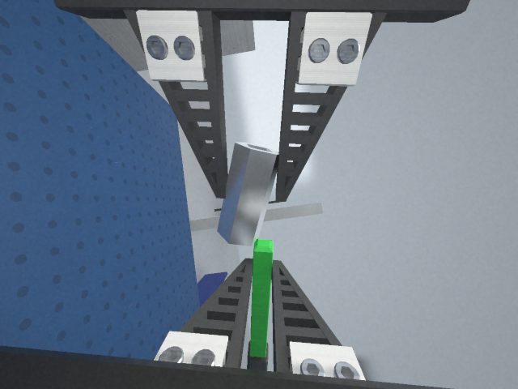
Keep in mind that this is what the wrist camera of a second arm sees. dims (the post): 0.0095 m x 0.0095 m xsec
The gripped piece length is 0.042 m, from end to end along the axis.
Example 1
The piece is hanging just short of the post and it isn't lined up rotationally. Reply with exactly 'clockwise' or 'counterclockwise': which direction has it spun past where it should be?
counterclockwise

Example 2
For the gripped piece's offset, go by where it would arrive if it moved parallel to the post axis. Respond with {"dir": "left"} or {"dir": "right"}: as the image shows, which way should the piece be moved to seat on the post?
{"dir": "right"}

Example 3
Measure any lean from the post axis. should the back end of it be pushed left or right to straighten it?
left
